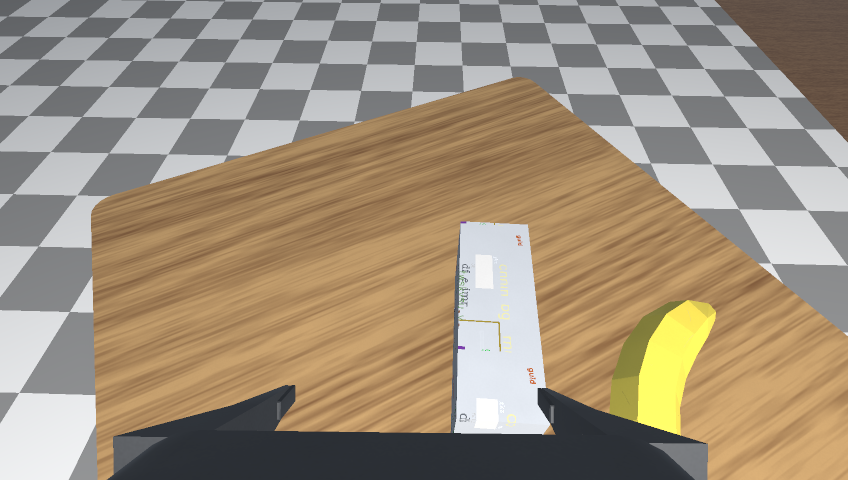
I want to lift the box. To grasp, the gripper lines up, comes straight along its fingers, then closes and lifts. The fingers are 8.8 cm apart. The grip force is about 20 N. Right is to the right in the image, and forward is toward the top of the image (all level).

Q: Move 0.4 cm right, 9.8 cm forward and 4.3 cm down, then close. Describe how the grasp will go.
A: A finger hits the box on the way in.
